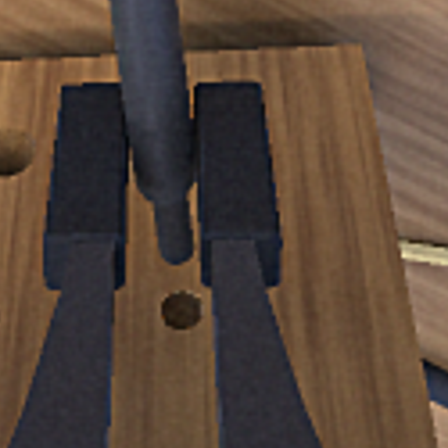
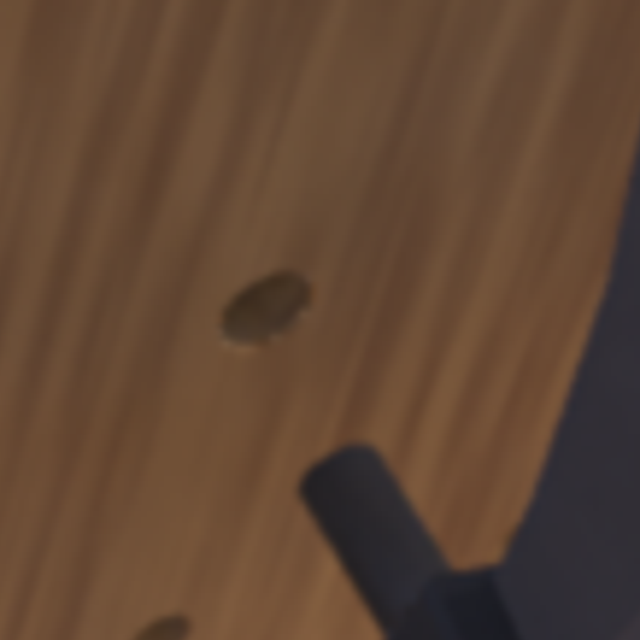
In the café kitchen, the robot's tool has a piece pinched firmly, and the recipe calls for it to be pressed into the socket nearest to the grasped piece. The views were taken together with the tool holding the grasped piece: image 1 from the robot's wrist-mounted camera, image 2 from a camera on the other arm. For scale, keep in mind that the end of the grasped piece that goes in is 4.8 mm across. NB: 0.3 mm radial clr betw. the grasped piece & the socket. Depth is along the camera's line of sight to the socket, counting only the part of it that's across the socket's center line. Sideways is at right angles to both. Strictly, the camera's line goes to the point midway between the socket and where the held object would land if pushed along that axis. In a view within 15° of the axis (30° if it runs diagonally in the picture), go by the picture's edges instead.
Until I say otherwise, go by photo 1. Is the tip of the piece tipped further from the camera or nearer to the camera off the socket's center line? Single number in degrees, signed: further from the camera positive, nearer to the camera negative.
-7
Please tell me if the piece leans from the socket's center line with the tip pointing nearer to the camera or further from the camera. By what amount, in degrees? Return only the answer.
7° nearer
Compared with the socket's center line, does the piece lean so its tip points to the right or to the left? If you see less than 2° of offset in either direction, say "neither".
Right
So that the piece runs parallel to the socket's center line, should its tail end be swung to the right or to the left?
Right
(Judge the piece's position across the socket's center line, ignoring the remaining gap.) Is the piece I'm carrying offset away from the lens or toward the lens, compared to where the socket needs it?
It's offset away from the lens.
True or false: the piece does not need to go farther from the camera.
True
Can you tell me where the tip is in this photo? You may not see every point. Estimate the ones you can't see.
[177, 250]
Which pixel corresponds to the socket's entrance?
[181, 309]
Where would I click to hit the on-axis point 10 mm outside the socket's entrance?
[178, 261]
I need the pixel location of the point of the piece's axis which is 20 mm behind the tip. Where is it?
[161, 132]
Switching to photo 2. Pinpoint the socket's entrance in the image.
[266, 310]
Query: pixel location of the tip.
[336, 470]
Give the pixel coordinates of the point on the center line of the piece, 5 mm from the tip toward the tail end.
[388, 554]
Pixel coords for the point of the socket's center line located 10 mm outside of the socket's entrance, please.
[364, 459]
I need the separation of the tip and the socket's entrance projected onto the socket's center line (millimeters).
8
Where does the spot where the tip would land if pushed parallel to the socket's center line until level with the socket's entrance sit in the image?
[257, 347]
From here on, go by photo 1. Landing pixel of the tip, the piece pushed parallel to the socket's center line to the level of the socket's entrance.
[180, 289]
